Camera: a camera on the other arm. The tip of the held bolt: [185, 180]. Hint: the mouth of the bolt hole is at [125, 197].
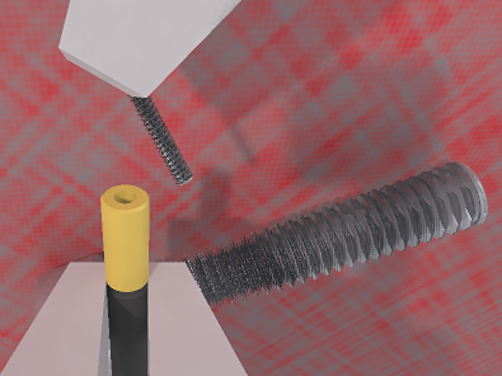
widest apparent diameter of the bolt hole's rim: 23 px
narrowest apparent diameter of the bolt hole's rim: 13 px
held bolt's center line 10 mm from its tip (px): [153, 122]
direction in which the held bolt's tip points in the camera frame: [0.49, 0.78, 0.38]
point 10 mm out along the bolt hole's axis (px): [123, 138]
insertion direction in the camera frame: [0.00, 0.76, 0.66]
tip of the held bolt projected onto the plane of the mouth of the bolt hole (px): [184, 198]
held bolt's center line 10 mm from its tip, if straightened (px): [189, 119]
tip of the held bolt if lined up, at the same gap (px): [124, 179]

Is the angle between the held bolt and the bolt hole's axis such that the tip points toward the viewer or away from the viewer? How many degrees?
toward, 14°

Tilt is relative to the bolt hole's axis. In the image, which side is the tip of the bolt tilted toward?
Right

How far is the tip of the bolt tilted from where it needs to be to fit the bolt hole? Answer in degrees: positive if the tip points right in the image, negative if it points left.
+30°
